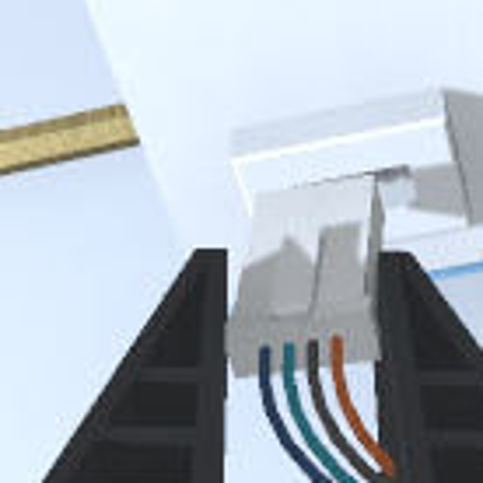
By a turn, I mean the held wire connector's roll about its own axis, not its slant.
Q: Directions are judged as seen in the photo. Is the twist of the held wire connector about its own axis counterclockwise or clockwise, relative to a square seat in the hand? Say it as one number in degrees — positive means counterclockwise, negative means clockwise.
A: 15
